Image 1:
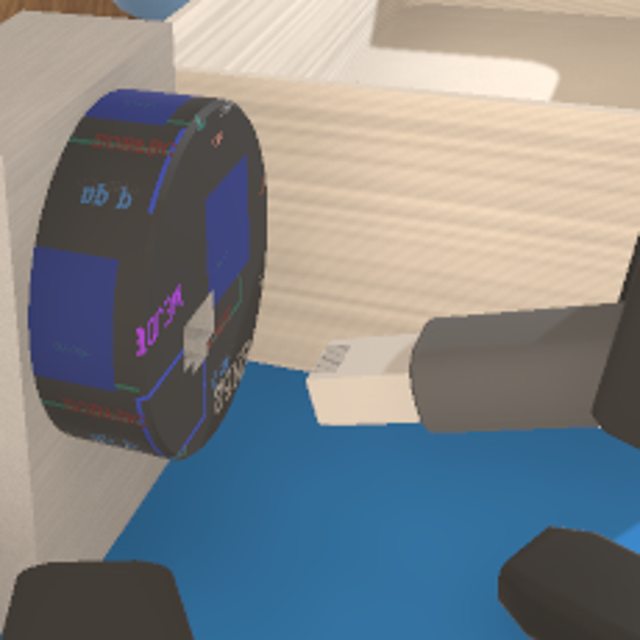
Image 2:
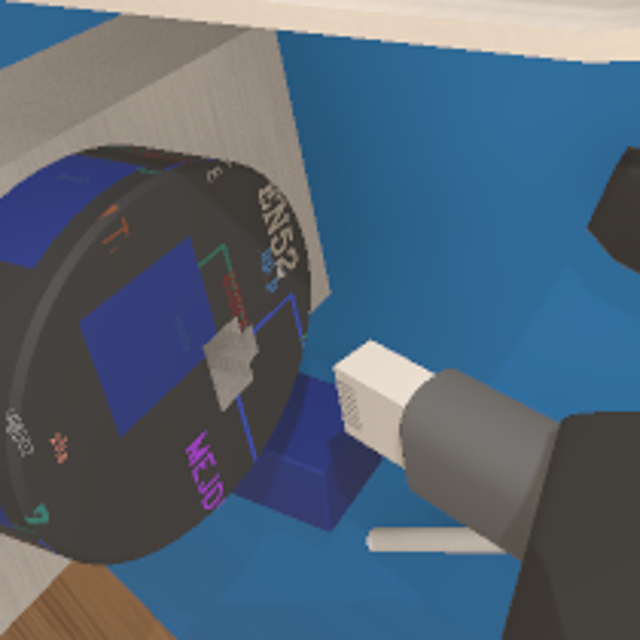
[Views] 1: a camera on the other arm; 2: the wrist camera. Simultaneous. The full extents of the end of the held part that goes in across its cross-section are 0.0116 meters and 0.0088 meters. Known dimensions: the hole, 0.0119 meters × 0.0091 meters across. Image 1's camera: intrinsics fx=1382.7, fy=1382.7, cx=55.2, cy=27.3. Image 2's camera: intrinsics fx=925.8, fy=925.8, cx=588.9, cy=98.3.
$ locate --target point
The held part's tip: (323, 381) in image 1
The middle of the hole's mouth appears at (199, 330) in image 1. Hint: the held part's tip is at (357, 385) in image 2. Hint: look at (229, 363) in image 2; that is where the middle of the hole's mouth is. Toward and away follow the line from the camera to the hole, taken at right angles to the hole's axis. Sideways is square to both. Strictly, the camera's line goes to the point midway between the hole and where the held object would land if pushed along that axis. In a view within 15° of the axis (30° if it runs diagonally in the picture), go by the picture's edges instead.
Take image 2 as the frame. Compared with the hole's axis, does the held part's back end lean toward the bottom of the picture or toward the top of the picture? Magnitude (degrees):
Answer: 12° down
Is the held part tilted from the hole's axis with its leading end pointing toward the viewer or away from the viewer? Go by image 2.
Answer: Away
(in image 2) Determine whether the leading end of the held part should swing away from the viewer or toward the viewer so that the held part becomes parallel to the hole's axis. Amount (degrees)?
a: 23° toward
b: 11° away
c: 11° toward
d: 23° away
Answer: c
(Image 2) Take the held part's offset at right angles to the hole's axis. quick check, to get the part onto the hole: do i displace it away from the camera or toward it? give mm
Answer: toward the camera, 3.5 mm
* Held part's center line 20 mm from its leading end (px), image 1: (466, 372)
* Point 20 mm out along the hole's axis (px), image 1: (334, 355)
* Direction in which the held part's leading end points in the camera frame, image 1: [-0.84, 0.19, 0.50]
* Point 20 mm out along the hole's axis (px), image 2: (348, 394)
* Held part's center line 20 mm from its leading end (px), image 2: (461, 445)
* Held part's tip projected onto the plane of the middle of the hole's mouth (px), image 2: (247, 357)
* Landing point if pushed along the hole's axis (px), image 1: (195, 356)
